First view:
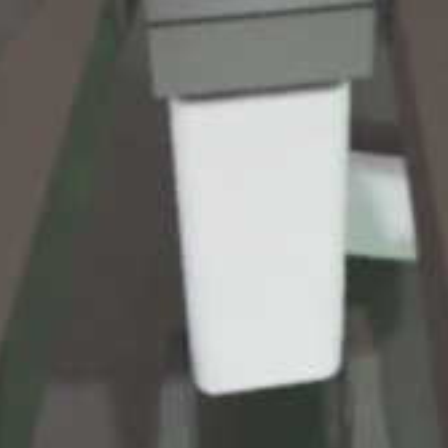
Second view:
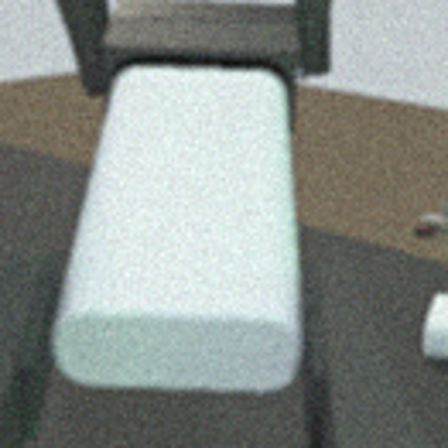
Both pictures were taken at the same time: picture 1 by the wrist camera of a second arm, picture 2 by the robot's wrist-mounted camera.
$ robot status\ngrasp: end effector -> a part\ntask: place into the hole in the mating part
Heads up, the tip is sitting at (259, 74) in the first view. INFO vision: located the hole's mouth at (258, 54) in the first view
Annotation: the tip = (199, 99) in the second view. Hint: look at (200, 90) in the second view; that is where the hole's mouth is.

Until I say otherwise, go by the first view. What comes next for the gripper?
It's lined up and straight, so slide it straight in.

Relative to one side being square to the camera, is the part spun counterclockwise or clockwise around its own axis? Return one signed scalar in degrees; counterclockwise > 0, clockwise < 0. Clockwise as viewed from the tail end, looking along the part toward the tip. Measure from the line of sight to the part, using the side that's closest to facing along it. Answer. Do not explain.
-6
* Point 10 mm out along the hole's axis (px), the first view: (259, 97)
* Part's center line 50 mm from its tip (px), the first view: (264, 262)
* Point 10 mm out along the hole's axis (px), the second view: (198, 111)
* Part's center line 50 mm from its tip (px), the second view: (188, 231)
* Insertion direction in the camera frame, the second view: [0.01, -0.47, 0.88]
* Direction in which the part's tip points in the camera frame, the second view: [0.01, -0.47, 0.88]
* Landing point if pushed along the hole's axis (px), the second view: (200, 90)
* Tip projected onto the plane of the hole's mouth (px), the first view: (258, 54)
